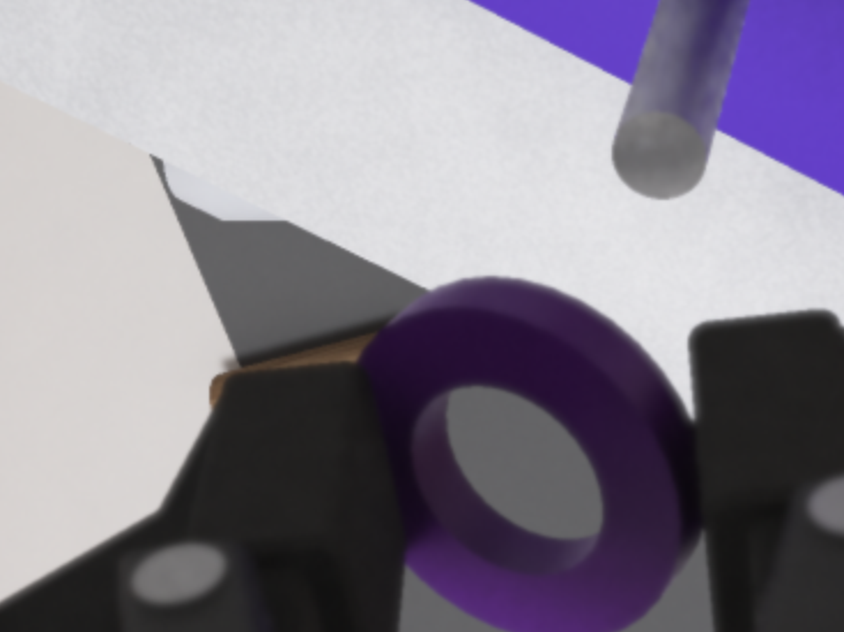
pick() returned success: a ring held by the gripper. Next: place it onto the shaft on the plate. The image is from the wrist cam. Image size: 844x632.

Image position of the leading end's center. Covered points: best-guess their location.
(538, 448)
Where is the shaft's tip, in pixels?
(659, 156)
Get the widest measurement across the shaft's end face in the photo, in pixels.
97
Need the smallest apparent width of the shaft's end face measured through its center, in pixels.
86
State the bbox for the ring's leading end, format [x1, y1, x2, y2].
[377, 273, 709, 604]
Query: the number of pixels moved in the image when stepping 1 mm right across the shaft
13.6
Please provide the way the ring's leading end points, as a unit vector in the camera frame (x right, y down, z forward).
[0.46, -0.61, 0.65]
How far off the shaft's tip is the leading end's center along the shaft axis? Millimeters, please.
38 mm
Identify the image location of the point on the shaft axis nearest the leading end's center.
(562, 485)
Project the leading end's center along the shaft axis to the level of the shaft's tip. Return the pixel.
(640, 122)
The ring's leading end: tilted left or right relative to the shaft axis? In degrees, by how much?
17 deg right
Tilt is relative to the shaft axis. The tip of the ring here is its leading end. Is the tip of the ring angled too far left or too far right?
Too far right
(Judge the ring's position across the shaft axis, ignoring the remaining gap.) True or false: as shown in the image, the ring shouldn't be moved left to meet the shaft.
True
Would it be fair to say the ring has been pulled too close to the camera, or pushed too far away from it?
pulled
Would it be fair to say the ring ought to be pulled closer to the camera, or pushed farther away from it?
pushed
